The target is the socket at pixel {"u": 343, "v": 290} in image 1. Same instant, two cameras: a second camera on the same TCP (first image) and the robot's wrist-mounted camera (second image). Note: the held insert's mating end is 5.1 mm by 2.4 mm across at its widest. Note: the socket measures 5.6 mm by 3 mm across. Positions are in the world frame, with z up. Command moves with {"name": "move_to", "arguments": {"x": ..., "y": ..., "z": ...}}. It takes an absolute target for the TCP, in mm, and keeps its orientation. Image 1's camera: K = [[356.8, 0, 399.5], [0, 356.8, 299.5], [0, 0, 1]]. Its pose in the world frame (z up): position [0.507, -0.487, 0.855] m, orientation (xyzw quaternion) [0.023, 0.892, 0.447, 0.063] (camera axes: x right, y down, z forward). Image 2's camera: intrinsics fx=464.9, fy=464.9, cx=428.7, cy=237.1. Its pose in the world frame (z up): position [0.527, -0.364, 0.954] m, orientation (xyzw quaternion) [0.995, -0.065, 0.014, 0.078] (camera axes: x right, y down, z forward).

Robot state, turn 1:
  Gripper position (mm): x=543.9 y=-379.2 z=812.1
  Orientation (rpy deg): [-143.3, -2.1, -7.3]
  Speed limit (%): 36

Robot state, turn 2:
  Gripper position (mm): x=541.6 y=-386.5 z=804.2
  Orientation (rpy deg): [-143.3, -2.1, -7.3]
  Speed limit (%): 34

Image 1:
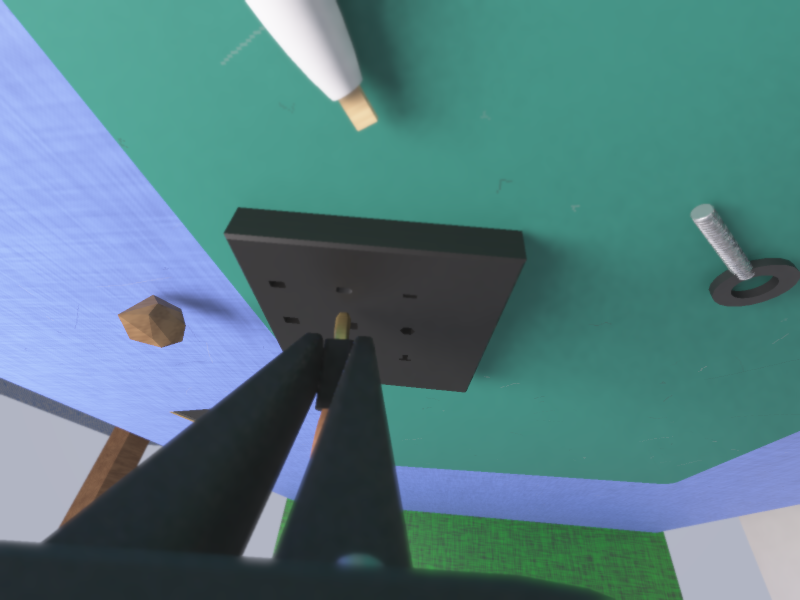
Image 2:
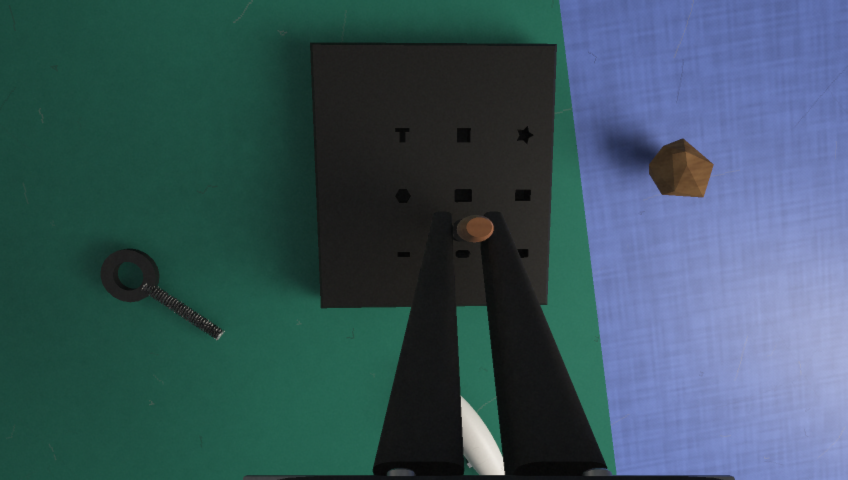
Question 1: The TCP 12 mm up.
{"name": "move_to", "arguments": {"x": 541.6, "y": -386.5, "z": 816.2}}
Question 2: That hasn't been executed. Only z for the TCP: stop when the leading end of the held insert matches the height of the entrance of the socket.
{"name": "move_to", "arguments": {"x": 541.6, "y": -386.5, "z": 801.0}}
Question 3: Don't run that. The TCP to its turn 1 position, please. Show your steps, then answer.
Now at x=541.6 y=-386.5 z=804.2
Move by x=2.3 y=7.3 z=7.9
x: 541.6 + 2.3 = 543.9
y: -386.5 + 7.3 = -379.2
z: 804.2 + 7.9 = 812.1
Answer: {"name": "move_to", "arguments": {"x": 543.9, "y": -379.2, "z": 812.1}}
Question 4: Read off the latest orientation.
[-143.3, -2.1, -7.3]
